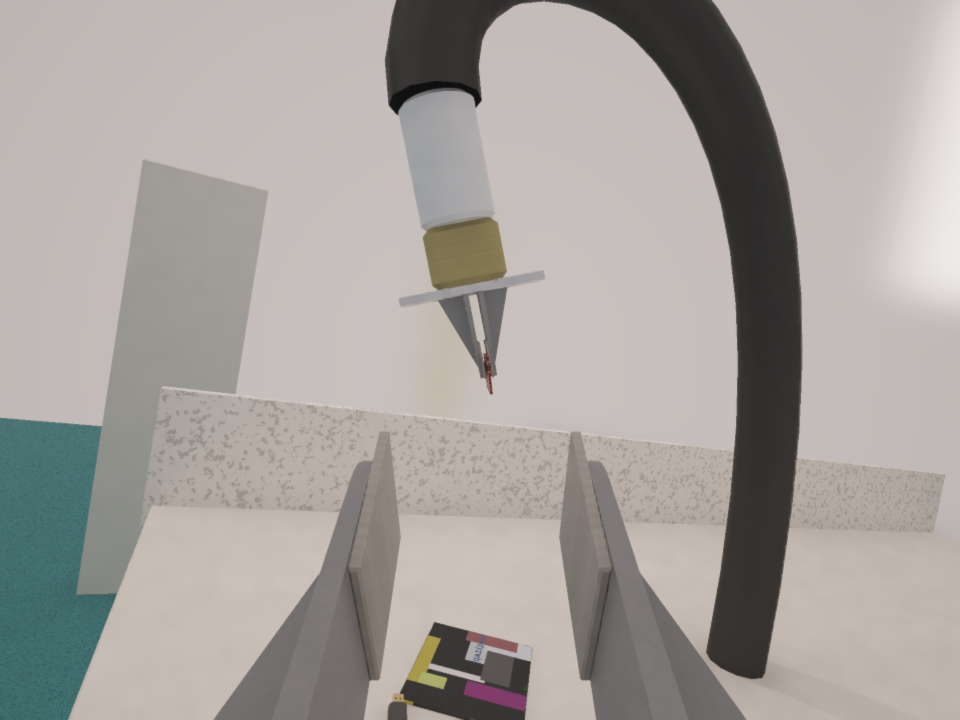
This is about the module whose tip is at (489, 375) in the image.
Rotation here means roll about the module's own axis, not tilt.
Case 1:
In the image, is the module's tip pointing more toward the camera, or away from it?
toward

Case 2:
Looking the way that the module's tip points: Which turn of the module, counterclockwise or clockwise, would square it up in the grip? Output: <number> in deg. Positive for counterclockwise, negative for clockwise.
-5

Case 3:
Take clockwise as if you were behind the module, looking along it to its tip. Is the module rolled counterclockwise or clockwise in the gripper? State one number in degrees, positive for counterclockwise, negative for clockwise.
5
